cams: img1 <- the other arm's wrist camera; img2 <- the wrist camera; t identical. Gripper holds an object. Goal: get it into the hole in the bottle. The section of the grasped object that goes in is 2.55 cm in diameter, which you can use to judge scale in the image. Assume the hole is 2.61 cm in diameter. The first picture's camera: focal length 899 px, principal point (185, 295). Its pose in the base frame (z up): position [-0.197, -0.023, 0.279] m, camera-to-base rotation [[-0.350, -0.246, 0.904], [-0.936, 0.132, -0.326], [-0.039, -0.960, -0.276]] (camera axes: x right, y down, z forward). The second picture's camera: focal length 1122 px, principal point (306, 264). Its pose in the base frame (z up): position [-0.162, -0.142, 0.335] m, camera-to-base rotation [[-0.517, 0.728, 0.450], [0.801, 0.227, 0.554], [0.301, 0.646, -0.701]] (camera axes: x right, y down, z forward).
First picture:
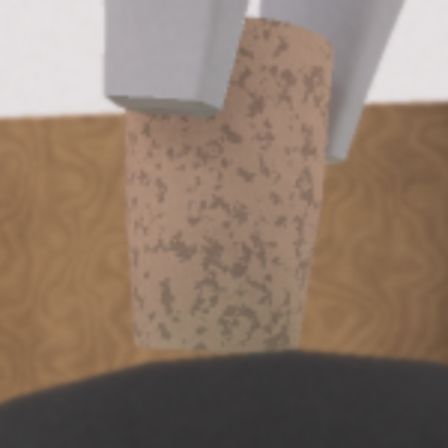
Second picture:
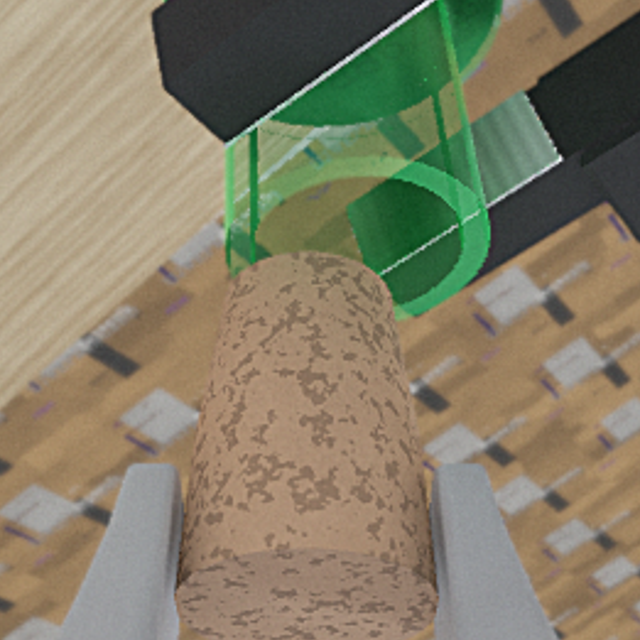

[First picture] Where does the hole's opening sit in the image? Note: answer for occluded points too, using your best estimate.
(233, 381)
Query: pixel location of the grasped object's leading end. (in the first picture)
(215, 350)
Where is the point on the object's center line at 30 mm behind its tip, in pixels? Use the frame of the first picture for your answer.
(226, 120)
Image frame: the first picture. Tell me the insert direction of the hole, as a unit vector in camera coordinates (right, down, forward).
[0.00, 1.00, -0.01]
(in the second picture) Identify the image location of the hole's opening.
(357, 250)
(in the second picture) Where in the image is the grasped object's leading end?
(308, 306)
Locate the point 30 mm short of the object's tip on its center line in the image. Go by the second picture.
(306, 526)
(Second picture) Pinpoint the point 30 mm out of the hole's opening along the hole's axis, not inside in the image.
(379, 468)
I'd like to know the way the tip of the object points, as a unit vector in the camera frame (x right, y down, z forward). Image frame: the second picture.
[0.01, -0.76, 0.65]
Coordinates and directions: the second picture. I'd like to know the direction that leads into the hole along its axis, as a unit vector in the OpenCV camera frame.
[-0.05, -0.77, 0.63]
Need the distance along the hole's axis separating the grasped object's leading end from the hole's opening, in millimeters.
3.3 mm
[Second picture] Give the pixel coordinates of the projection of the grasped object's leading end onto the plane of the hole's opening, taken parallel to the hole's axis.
(306, 285)
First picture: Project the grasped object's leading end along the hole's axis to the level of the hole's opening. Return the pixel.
(215, 375)
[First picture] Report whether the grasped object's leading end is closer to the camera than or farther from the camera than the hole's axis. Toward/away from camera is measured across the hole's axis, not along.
farther
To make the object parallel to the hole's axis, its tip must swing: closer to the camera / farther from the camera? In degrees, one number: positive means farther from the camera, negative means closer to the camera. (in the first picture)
2.0
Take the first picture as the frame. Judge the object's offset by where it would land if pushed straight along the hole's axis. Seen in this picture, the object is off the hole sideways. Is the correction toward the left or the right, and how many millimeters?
Toward the right, 2.2 mm
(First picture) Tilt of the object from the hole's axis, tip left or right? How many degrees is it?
left, 2.6°
